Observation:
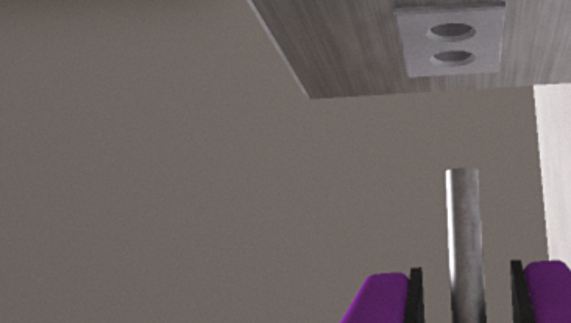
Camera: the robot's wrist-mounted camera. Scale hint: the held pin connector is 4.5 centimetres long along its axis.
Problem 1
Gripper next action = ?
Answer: It's lined up and straight, so slide it straight in.
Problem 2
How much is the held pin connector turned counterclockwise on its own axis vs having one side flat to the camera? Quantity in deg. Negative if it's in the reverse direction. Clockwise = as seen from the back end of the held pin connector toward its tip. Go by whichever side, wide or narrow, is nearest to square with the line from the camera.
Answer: 0.0
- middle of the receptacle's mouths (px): [452, 46]
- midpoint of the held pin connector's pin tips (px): [462, 179]
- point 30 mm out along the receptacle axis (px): [461, 230]
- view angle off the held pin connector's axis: 78.0°
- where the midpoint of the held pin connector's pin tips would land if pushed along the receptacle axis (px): [455, 46]
